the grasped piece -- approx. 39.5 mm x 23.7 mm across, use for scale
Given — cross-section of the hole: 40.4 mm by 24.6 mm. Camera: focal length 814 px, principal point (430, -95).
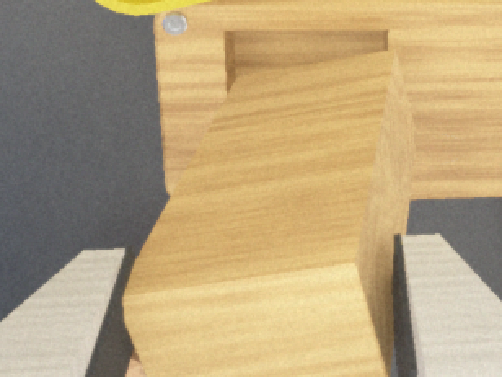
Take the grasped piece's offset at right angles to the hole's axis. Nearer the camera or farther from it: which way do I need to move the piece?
Nearer the camera.

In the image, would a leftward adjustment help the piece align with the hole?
Yes

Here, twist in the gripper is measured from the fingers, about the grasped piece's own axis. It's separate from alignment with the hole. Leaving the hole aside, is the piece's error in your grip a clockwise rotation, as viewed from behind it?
No

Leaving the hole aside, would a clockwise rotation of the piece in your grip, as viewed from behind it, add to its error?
No

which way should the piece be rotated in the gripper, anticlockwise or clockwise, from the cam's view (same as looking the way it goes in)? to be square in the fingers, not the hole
clockwise

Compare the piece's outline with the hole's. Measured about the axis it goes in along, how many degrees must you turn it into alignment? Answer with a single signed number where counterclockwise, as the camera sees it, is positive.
-15 degrees

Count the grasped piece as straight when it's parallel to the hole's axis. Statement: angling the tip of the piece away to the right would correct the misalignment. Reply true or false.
false
